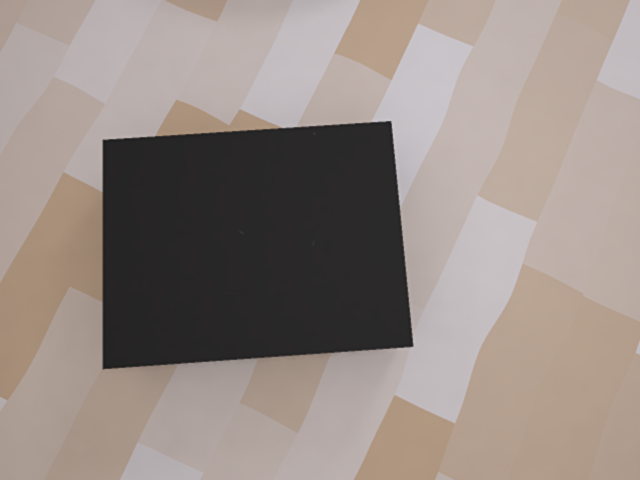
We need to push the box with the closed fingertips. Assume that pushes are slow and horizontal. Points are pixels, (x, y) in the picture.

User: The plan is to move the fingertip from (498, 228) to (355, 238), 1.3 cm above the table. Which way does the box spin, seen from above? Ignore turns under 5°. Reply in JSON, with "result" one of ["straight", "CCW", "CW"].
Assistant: {"result": "straight"}
